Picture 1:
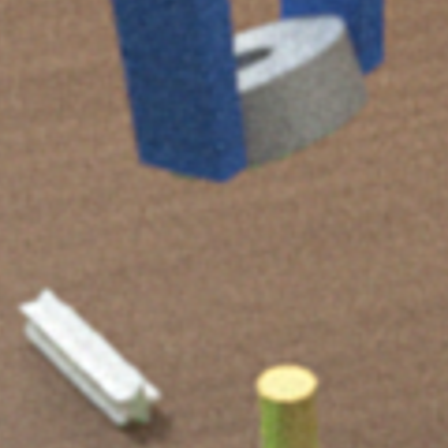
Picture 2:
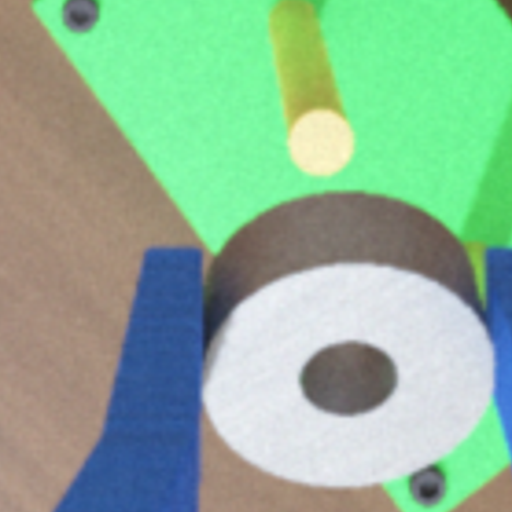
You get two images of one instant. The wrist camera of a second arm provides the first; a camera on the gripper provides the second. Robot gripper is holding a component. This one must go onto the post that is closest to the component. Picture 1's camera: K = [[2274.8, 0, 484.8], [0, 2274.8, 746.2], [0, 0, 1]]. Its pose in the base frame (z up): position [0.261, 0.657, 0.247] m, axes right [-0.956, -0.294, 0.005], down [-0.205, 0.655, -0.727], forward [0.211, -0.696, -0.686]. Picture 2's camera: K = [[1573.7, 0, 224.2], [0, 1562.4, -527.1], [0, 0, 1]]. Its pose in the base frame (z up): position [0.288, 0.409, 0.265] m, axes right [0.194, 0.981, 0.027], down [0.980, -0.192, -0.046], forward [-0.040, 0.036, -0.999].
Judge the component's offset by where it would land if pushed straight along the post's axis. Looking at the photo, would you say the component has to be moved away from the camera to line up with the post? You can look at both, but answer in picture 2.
No
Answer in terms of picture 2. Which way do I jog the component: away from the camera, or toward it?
toward
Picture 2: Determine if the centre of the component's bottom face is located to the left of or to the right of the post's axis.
Left
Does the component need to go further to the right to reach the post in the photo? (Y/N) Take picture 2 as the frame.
Y
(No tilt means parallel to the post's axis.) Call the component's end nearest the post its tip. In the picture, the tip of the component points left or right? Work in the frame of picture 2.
right
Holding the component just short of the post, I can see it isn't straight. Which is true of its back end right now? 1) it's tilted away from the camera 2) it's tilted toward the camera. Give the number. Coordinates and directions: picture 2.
1
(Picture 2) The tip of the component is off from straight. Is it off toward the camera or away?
toward
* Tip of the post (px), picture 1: (286,383)
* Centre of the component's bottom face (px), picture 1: (267,132)
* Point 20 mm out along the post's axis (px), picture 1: (278,257)
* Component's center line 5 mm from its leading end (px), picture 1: (253,95)
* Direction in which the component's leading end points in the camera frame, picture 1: [0.32, 0.80, 0.51]
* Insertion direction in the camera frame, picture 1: [0.00, 0.73, 0.69]
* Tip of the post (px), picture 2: (321,142)
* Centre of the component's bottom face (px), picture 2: (339,296)
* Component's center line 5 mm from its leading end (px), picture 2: (344,338)
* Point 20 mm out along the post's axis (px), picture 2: (337,210)
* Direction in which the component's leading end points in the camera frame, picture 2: [-0.02, -0.32, 0.95]
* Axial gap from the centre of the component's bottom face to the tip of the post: 37.1 mm
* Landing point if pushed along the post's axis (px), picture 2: (309,154)
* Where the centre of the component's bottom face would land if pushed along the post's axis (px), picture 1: (283,375)
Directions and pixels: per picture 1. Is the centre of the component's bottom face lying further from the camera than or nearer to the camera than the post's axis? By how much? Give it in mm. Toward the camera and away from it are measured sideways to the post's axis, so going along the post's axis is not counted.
Further, 2.0 mm
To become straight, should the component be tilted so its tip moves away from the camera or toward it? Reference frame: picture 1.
It should be tilted so its tip moves away from the camera.
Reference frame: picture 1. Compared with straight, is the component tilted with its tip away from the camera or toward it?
It's tilted with its tip toward the camera.
